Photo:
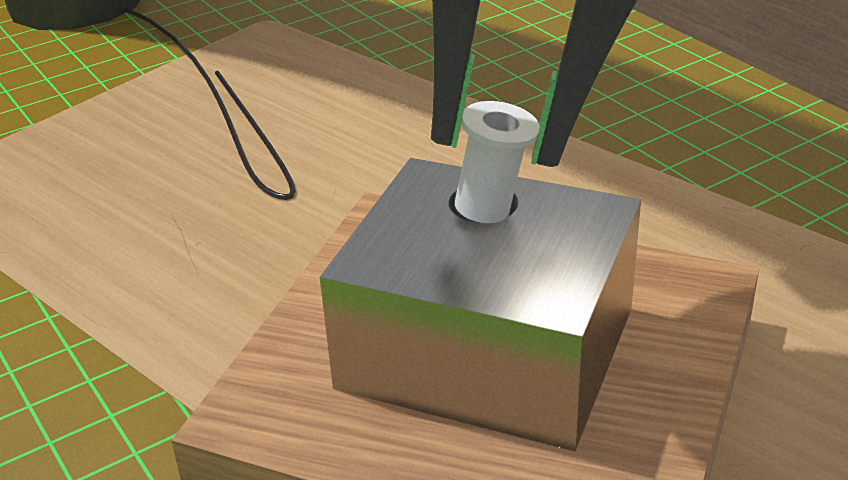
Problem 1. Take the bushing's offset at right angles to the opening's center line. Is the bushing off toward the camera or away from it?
toward
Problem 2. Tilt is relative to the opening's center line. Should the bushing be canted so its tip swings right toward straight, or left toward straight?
Right
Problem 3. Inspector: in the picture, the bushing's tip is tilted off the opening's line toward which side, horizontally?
Left
